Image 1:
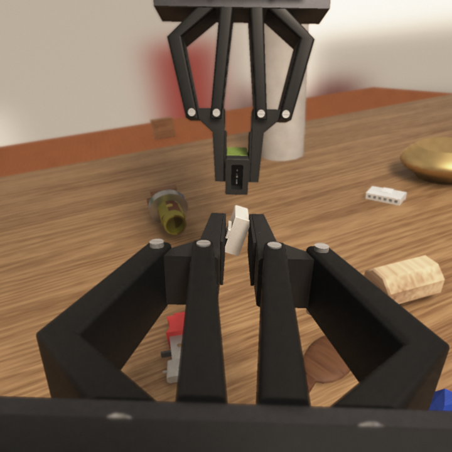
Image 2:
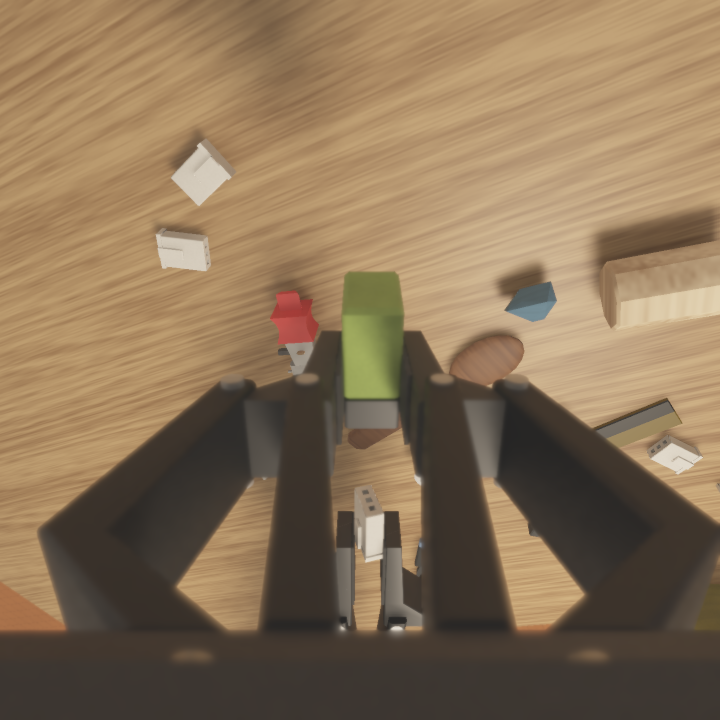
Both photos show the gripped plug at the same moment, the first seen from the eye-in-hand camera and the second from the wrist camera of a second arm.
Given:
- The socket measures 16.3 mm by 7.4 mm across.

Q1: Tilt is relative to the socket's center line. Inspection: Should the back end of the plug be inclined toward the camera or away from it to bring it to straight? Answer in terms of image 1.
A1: The back end should be inclined 5.4° away from the camera.

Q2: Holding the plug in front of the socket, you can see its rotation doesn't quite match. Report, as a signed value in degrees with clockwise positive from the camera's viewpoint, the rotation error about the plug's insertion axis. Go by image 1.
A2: +16.6 degrees

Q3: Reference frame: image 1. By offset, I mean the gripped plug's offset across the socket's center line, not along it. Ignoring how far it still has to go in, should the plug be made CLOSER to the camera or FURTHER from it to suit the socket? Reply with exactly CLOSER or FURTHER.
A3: CLOSER

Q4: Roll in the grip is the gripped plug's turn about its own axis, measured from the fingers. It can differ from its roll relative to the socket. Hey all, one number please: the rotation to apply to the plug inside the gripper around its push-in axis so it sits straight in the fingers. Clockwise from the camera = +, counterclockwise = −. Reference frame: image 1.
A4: -16.6°

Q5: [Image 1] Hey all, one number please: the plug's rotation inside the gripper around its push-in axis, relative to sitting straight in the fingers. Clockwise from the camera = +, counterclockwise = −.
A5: 16.6°

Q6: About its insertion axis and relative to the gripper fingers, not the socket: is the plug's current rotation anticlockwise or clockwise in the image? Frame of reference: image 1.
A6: clockwise
